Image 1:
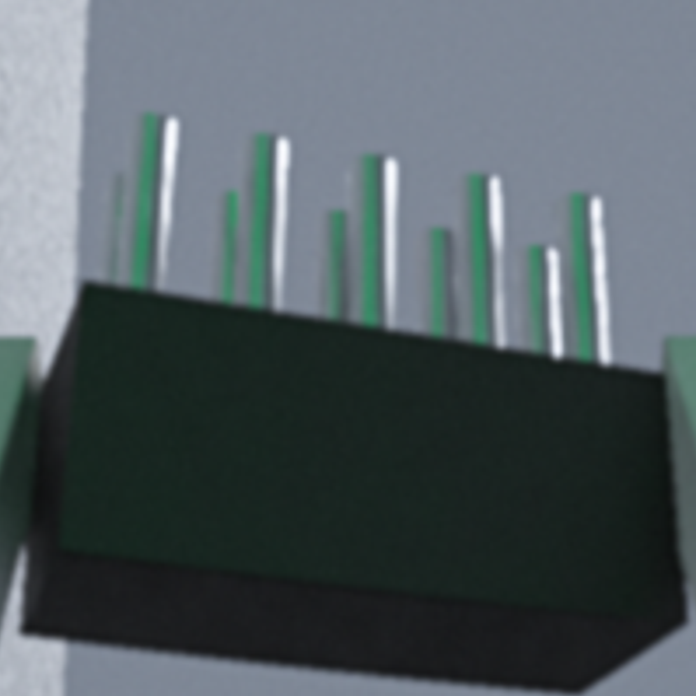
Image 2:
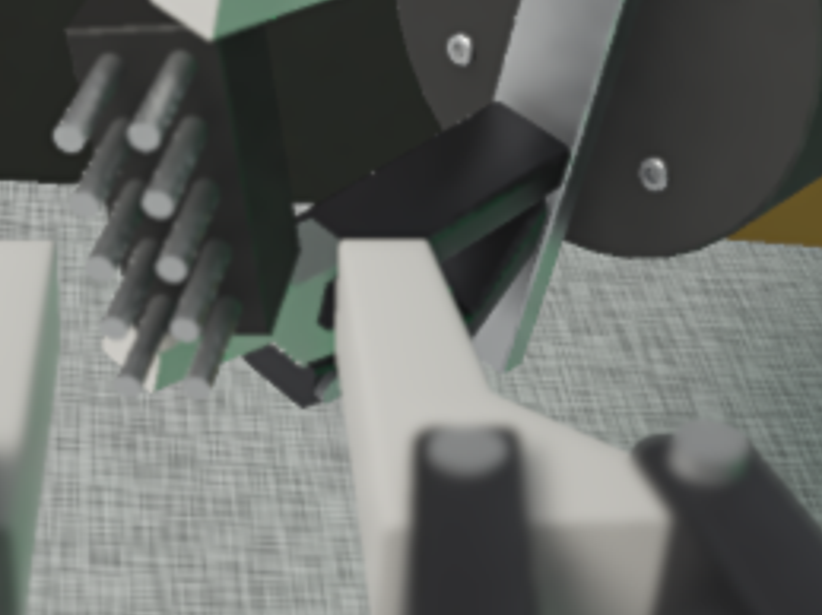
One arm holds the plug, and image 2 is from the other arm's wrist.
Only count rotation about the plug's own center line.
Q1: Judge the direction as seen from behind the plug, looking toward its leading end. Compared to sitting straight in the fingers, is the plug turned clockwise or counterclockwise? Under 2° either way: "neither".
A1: Clockwise
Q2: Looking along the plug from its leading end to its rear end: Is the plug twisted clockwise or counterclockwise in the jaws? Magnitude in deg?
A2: 18° counterclockwise
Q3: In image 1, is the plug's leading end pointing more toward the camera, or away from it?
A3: Away
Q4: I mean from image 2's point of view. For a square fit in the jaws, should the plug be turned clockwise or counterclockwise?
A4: Clockwise
